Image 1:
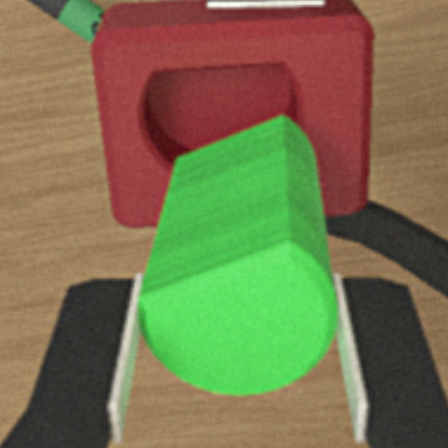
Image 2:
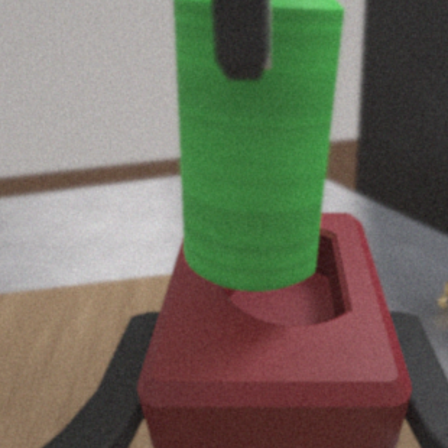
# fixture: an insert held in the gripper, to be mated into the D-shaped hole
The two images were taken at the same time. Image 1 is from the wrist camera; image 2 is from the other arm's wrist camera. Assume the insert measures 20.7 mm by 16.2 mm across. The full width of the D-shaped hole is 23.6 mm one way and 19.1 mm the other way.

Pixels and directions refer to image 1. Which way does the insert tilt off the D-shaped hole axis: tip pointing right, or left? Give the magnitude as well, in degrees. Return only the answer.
right, 5°

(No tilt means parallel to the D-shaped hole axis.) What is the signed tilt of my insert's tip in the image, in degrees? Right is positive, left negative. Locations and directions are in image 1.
5°

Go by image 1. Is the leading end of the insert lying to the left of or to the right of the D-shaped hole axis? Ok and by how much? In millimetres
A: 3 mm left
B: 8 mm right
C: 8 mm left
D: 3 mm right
D

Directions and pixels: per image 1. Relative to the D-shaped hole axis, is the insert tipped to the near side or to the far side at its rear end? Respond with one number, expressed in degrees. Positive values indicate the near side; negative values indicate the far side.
+3

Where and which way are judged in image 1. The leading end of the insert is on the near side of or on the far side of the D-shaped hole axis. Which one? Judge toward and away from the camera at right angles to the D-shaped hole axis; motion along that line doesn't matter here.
far side

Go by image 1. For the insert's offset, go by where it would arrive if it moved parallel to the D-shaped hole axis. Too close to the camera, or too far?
Too far.

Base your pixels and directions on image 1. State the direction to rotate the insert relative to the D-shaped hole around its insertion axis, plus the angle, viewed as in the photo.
clockwise, 22°

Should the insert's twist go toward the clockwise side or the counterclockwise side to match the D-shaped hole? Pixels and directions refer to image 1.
clockwise

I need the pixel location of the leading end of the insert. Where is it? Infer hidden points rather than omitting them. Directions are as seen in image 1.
(246, 167)

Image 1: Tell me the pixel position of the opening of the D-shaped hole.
(221, 116)

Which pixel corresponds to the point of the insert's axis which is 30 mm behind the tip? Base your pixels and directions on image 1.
(238, 288)

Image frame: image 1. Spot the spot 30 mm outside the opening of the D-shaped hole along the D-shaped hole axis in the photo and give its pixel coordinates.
(230, 227)

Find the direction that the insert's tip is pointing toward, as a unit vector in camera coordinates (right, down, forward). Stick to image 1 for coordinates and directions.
[0.04, -0.34, 0.94]

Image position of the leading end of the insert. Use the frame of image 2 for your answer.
(254, 254)

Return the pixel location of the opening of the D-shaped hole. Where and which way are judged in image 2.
(293, 267)

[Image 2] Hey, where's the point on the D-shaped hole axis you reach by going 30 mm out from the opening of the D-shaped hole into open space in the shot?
(298, 85)

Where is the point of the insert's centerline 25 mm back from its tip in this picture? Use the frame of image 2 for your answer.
(260, 86)

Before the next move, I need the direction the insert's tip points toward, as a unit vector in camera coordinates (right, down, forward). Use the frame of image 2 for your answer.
[-0.05, 0.90, 0.44]

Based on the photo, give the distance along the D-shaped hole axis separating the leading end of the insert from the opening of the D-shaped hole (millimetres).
5 mm

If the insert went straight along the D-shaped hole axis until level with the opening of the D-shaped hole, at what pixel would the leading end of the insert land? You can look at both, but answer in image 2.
(254, 280)

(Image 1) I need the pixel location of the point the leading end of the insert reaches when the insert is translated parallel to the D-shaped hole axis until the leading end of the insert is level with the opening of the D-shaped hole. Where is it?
(244, 151)

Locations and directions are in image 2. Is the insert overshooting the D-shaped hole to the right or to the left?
left
